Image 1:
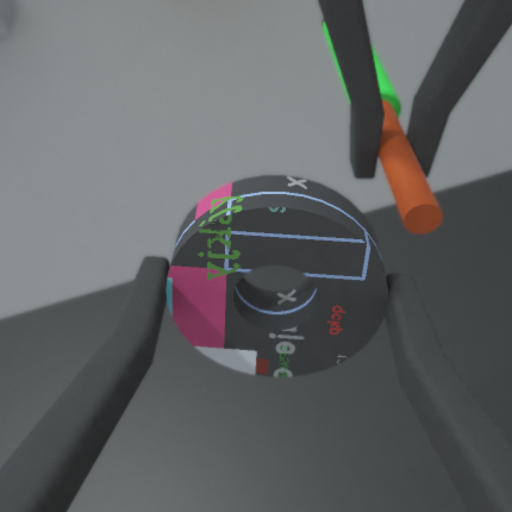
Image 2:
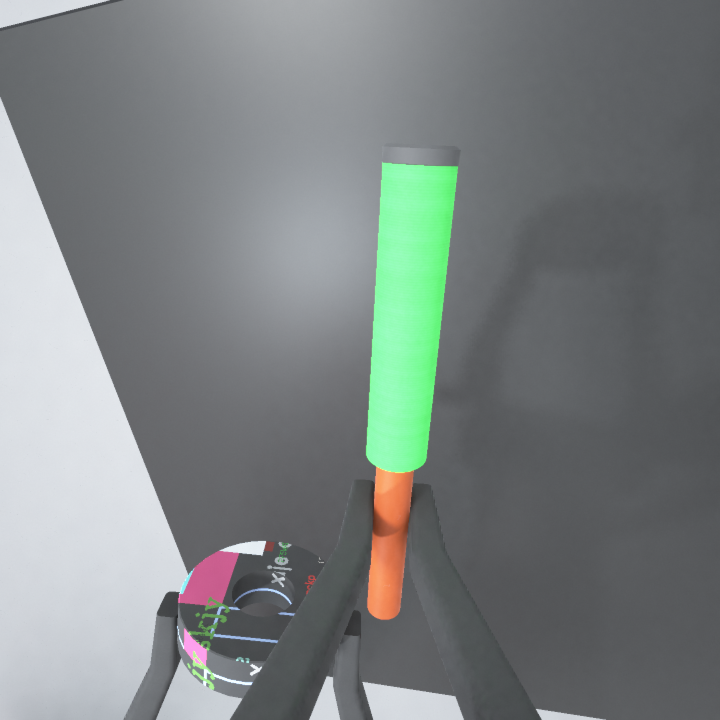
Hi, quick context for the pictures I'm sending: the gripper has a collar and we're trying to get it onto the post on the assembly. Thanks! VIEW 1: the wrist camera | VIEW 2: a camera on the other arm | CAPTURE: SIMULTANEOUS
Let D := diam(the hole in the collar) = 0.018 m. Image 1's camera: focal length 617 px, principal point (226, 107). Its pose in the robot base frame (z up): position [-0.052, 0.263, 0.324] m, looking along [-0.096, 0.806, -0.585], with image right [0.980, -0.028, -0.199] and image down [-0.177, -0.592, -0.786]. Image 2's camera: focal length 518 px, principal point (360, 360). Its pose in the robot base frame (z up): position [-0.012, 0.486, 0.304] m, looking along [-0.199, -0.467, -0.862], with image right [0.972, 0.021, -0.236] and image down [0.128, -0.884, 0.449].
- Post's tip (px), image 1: (423, 219)
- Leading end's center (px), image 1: (275, 260)
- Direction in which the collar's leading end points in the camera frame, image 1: [0.07, -0.44, 0.90]
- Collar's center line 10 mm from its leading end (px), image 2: (261, 620)
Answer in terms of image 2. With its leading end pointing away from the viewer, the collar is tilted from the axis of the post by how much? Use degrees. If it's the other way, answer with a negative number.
4.5
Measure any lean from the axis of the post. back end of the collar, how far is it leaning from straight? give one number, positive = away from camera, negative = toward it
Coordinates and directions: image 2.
-4.5°
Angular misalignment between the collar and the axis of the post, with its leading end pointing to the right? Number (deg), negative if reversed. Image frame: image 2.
5.0
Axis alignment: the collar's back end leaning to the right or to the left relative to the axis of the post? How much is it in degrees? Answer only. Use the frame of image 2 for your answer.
5.0° left
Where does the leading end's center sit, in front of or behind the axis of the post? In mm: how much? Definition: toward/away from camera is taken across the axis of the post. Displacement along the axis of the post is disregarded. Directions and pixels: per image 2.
10.1 mm behind
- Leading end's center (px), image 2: (263, 592)
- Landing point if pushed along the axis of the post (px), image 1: (273, 243)
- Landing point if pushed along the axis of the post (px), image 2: (263, 577)
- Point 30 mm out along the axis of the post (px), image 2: (377, 681)
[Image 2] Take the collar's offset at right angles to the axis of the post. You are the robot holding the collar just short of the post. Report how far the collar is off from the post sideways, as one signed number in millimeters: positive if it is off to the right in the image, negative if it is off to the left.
-33.5 mm
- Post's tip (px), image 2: (383, 605)
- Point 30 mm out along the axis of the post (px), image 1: (467, 325)
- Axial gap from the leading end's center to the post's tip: 5.6 mm
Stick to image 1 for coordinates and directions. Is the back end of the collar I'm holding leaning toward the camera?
Yes.
